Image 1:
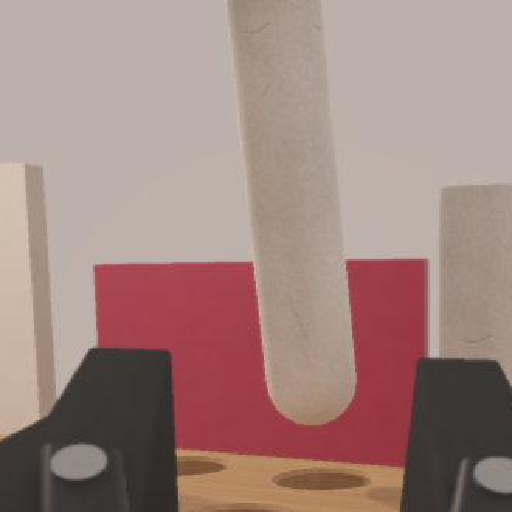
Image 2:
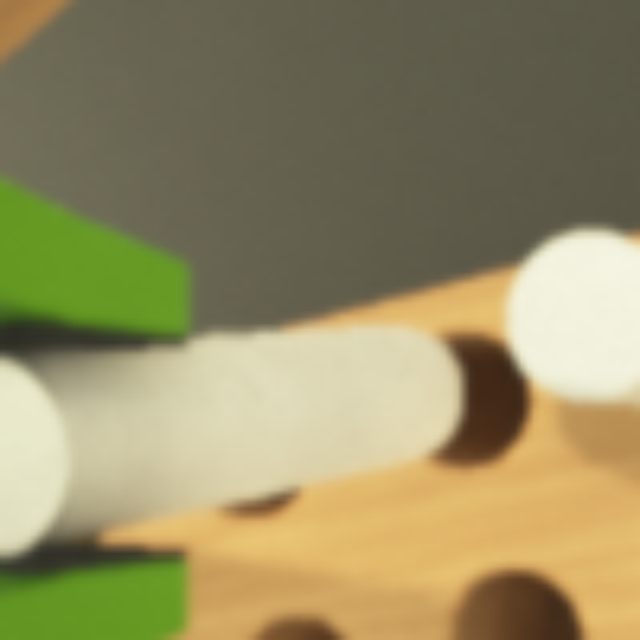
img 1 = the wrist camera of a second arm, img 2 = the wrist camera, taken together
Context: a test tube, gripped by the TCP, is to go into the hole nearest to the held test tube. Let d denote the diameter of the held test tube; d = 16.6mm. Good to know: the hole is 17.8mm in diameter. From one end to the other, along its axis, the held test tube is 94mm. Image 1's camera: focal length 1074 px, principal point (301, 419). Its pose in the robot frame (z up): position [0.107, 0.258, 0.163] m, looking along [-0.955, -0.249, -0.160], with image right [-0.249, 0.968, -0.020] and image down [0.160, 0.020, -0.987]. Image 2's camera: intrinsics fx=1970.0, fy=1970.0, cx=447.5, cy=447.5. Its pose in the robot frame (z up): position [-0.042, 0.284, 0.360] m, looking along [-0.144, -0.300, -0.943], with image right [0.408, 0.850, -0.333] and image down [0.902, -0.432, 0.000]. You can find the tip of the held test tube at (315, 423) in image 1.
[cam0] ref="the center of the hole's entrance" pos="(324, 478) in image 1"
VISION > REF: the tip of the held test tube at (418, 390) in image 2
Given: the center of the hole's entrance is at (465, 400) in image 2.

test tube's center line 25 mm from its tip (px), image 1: (302, 289)
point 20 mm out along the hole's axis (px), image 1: (322, 371)
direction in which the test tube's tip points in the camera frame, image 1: [0.10, 0.97, 0.20]
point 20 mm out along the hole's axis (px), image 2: (410, 396)
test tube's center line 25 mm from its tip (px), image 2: (335, 402)
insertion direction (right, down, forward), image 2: [0.33, 0.00, 0.94]
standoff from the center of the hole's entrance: 10 mm
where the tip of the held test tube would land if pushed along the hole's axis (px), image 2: (445, 392)
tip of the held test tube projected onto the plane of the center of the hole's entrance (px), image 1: (316, 475)

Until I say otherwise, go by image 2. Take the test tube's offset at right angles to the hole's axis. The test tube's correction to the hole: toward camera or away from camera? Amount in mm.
Toward camera, 3 mm.

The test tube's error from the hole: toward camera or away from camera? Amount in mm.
Away from camera, 3 mm.

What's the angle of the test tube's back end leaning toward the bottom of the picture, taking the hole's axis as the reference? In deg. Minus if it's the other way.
5

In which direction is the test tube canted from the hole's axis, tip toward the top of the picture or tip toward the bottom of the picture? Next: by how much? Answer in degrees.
5° up

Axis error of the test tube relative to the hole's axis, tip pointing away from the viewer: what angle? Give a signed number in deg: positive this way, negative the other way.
-2

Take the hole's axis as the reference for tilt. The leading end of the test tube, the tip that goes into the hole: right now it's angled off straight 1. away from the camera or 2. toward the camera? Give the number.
2

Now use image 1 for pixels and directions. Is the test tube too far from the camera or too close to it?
Too far from the camera, by 3 mm.

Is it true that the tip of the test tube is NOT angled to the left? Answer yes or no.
yes

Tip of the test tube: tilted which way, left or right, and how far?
5° to the right
